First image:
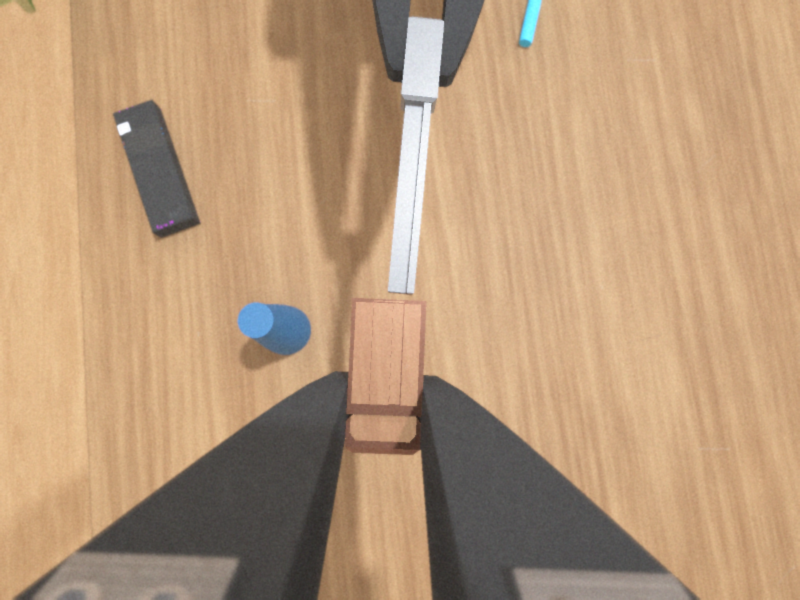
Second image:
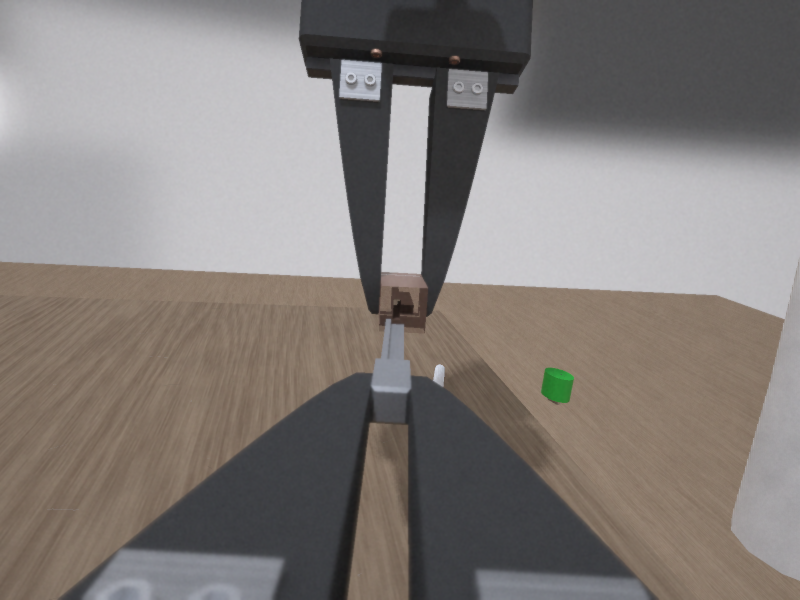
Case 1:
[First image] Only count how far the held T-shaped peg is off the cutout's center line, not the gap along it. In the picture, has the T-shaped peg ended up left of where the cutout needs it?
No
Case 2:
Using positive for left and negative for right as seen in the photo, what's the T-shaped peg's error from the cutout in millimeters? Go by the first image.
-3 mm
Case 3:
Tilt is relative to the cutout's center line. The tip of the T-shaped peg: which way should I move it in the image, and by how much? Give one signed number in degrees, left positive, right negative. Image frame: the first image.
-3°
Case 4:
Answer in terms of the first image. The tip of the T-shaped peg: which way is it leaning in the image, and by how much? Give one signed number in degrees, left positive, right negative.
3°
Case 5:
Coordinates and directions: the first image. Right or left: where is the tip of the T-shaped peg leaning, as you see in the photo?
left
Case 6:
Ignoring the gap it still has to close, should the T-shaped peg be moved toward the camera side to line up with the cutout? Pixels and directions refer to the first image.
Yes
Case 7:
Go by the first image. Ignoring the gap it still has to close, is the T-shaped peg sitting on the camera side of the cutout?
No
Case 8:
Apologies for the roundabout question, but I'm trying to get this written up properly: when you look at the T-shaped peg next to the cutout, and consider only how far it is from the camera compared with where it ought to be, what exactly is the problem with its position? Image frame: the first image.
It's too far from the camera
